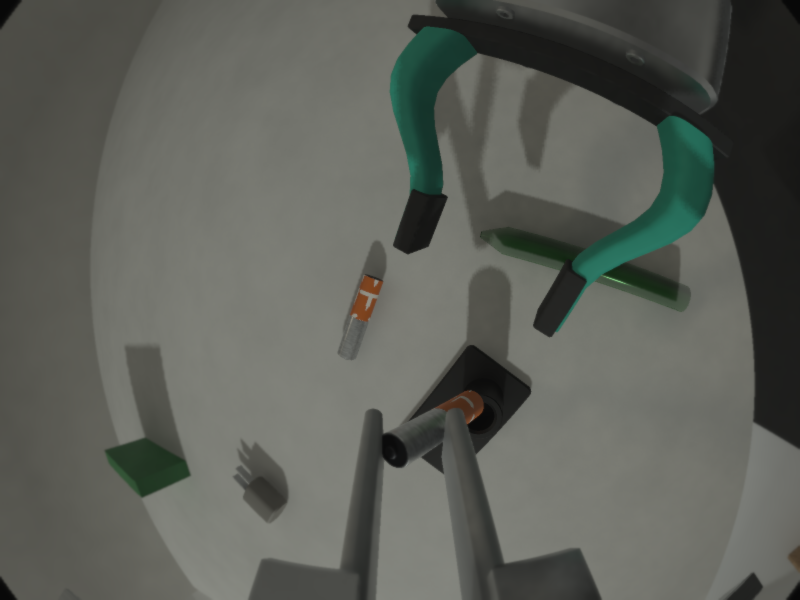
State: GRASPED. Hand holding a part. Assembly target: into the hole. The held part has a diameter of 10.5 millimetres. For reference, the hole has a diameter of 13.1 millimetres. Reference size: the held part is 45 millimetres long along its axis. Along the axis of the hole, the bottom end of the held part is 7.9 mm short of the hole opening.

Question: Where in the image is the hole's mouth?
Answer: [478, 417]
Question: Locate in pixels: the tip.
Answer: [471, 403]
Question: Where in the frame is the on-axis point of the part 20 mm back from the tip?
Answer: [442, 421]
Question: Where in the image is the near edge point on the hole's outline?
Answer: [482, 402]
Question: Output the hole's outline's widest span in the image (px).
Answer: 32
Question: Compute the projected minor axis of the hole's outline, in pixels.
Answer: 29
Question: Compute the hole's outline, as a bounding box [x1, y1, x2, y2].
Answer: [462, 402, 494, 431]
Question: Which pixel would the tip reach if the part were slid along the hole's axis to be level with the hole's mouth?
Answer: [473, 397]
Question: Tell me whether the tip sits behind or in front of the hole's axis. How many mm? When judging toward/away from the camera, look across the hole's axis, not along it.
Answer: 7.9 mm in front
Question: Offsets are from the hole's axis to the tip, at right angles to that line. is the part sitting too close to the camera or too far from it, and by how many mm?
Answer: too close to the camera, 7.9 mm
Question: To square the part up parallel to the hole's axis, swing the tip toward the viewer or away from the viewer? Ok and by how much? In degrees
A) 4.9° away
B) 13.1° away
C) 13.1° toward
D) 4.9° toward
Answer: A
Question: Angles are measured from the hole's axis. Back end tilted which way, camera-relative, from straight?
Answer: Away from the camera.
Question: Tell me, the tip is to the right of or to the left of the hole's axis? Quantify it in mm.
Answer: 4.0 mm left
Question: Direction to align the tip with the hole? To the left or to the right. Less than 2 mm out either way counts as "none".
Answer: right
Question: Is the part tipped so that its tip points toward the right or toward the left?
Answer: Its tip points toward the right.
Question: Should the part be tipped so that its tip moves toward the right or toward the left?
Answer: Its tip should move toward the left.
